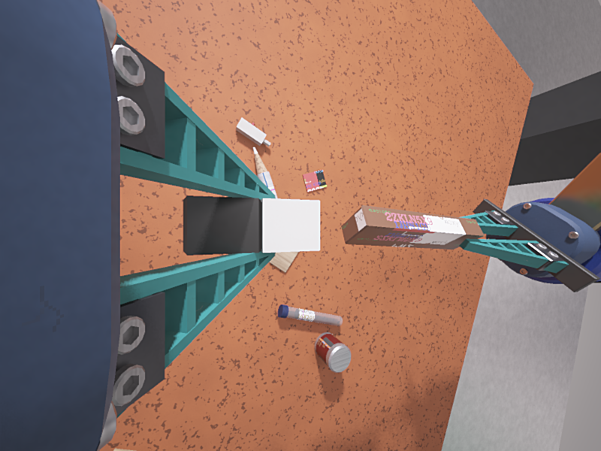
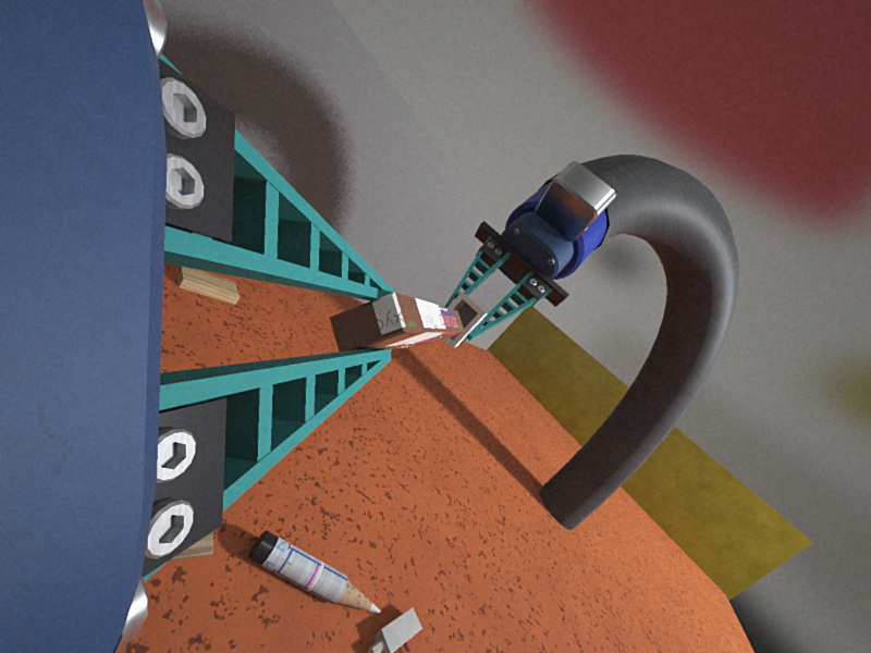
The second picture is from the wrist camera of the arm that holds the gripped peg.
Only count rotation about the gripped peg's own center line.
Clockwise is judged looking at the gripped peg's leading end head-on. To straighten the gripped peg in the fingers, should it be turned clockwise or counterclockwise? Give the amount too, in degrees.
Counterclockwise, 20°
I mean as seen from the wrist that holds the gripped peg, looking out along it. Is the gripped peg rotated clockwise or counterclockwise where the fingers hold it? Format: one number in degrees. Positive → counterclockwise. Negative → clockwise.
20
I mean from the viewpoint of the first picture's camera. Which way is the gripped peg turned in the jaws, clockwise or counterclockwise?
Clockwise
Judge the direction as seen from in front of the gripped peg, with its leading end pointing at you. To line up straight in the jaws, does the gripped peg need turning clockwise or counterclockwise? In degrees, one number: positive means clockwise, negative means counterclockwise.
-20
